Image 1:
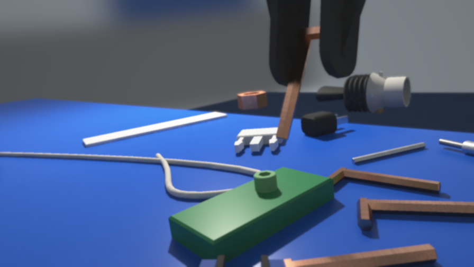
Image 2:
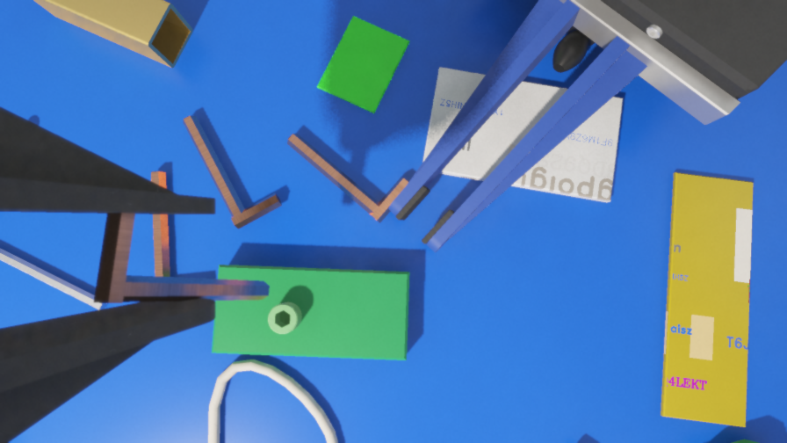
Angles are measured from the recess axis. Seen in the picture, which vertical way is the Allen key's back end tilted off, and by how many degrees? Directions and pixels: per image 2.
Up, 10°
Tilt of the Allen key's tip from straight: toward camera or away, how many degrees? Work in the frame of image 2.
Toward, 23°
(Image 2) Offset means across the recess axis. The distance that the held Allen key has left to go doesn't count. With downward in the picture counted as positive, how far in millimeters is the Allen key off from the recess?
-11.4 mm
